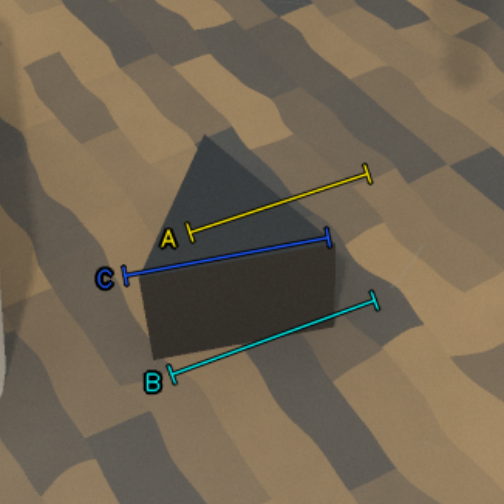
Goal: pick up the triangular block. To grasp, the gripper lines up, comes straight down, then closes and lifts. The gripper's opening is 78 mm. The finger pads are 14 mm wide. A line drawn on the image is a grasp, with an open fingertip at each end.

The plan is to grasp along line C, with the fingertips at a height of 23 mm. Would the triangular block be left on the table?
No
